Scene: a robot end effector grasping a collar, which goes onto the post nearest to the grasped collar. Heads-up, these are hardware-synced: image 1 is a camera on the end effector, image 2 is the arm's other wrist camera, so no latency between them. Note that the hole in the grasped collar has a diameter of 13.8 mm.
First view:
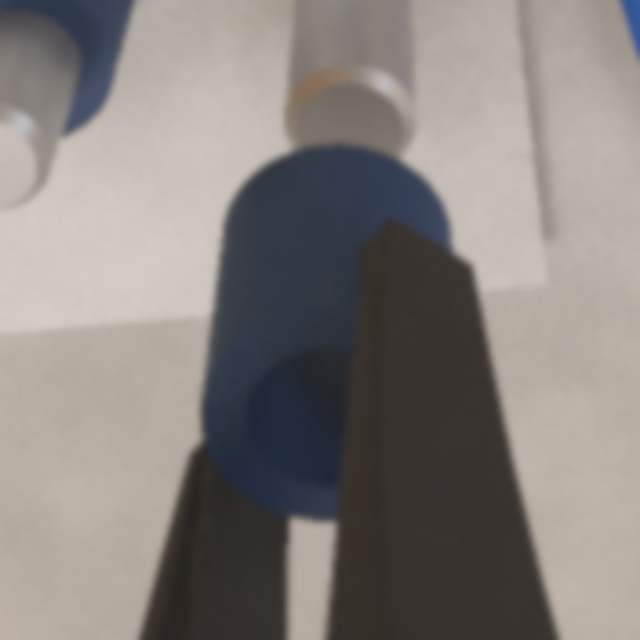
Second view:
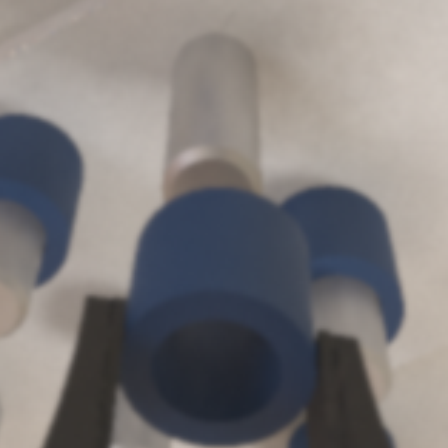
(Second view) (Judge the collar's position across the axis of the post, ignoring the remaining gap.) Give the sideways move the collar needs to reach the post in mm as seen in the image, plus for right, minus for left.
-1.4 mm

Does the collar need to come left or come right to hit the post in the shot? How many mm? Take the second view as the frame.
Left, 1.4 mm

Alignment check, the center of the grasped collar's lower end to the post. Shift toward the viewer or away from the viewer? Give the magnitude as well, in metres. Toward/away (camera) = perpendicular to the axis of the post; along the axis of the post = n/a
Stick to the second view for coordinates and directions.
0.0003 m toward

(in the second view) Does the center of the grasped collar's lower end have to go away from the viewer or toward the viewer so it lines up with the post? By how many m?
0.0003 m toward
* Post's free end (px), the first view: (349, 129)
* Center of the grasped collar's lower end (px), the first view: (336, 240)
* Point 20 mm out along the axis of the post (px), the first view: (344, 277)
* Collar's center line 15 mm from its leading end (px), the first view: (334, 368)
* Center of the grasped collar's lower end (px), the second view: (222, 259)
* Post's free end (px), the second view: (212, 193)
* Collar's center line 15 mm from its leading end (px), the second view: (217, 340)
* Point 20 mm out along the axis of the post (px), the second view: (209, 287)
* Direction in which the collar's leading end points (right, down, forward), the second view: [0.05, -0.40, 0.92]
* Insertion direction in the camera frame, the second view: [0.02, -0.40, 0.92]
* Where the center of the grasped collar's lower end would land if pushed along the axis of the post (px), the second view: (222, 196)
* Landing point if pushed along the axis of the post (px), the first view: (341, 139)

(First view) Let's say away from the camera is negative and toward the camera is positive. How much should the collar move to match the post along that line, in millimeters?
+1.2 mm

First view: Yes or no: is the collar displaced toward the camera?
No
